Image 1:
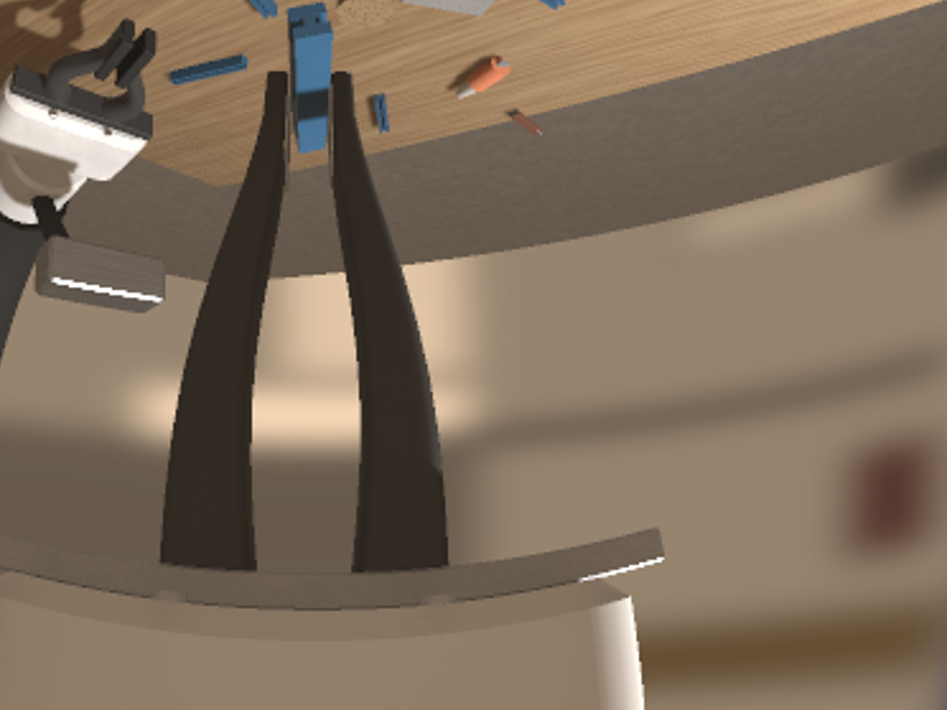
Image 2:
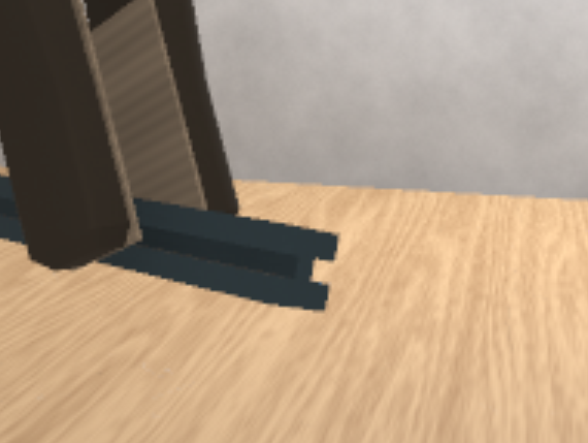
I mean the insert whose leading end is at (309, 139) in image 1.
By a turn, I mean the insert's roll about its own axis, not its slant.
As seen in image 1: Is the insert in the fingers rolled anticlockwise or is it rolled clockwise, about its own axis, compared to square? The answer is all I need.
Anticlockwise
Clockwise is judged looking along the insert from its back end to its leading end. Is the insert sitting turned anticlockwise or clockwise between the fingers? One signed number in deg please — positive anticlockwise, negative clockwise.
14
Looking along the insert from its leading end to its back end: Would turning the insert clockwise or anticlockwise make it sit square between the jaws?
Anticlockwise
